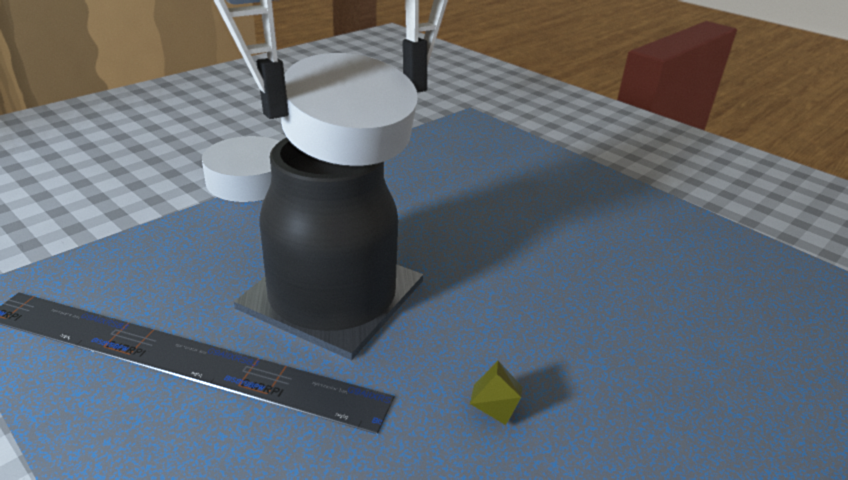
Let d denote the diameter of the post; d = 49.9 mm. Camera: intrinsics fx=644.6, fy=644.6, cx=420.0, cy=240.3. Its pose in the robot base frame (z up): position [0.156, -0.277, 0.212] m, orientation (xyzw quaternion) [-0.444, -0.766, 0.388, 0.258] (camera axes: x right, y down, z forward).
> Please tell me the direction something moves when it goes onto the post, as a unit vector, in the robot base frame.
[0.00, 0.00, -1.00]
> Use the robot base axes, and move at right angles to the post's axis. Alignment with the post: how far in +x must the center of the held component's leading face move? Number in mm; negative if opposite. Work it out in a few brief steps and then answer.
Move right ≈ -8.8 mm, along [-0.57, 0.82, 0.00]
Move away from the camera ≈ 1.4 mm, along [-0.82, -0.57, 0.00]
x: -8.8 × -0.57 + 1.4 × -0.82 = 3.9 mm
Answer: 3.9
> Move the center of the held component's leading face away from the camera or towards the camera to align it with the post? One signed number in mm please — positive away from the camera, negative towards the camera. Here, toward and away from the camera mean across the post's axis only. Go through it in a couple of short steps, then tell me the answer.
Leading end at (347, 125), post at (327, 151)
Gap along the axis ≈ 13.4 mm
Pushed straight on, it lands at (347, 153)
Its miss has a component of 1.5 px towards the camera
Scale that way ≈ 1.04 px/mm
Offset = 1.5 / 1.04 = 1.4 mm
Answer: 1.4
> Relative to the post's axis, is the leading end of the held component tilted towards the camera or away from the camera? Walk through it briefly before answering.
If it were straight, the held component would be seen about 65° from end-on
It's seen about 55° from end-on
Its back end leans 65 - 55 = 10° towards the camera, so its leading end points away from the camera
Answer: Away
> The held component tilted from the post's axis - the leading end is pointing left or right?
Left
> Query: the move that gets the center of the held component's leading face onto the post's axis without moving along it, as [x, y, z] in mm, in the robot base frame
[3.9, -8.0, 0.0]
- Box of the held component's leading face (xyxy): [281, 89, 409, 165]
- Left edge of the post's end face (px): (272, 152)
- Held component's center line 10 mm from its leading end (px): (349, 105)
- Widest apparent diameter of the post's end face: 110 px
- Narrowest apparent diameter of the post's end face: 50 px
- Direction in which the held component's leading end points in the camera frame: [-0.17, 0.70, 0.70]
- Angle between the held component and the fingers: 18°
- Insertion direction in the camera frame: [-0.05, 0.82, 0.57]
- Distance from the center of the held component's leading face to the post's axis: 8.9 mm
